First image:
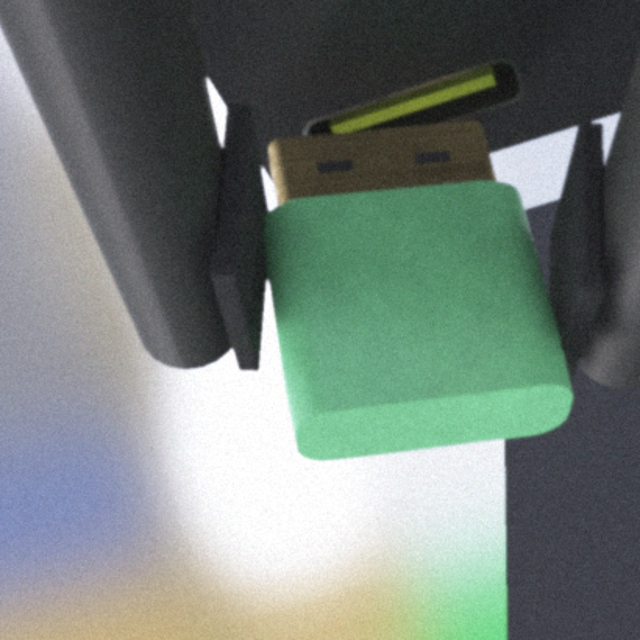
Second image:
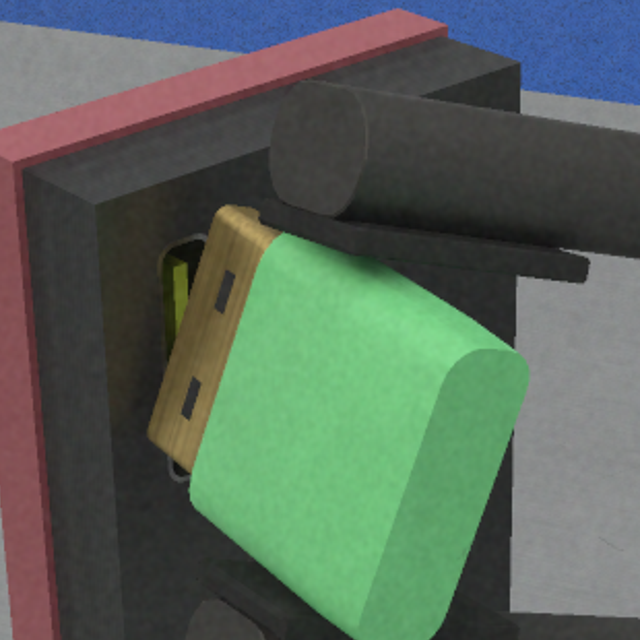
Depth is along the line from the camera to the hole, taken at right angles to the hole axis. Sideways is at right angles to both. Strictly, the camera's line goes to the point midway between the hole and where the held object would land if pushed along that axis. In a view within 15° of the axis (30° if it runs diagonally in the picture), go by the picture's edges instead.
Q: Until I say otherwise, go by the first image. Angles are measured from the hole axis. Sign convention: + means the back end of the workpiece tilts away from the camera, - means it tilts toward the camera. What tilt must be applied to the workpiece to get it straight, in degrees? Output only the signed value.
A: -5

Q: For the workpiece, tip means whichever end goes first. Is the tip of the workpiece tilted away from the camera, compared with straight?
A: No

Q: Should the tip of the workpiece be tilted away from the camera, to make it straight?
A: Yes

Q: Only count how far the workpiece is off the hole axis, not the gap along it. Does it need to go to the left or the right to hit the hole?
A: right

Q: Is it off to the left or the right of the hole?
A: left

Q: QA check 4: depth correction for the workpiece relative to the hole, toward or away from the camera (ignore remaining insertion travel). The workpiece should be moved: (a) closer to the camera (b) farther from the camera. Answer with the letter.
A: a

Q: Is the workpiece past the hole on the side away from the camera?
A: Yes

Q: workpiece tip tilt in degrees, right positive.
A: -4

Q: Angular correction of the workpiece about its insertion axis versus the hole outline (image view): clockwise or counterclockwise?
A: counterclockwise

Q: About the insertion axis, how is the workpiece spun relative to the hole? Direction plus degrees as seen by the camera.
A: CW 21°

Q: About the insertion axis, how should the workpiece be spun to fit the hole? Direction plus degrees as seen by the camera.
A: CCW 21°
